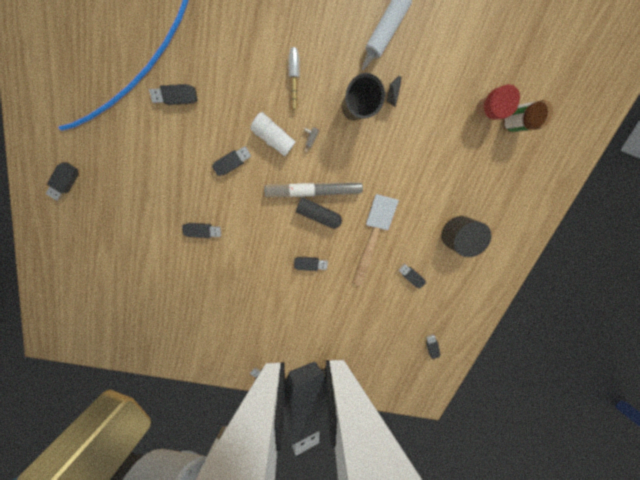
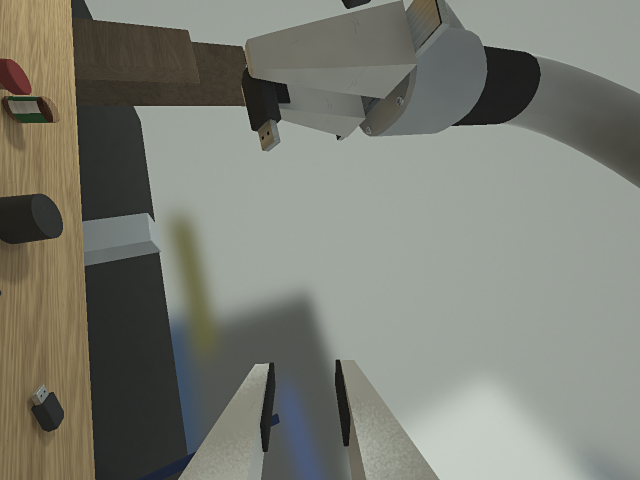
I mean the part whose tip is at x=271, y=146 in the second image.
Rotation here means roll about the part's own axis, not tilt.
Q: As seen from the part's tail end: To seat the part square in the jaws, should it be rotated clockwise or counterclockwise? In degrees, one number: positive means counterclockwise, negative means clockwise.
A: -24
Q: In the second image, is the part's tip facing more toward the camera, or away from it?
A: toward
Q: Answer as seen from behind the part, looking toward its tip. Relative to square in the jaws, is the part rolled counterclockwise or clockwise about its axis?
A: counterclockwise
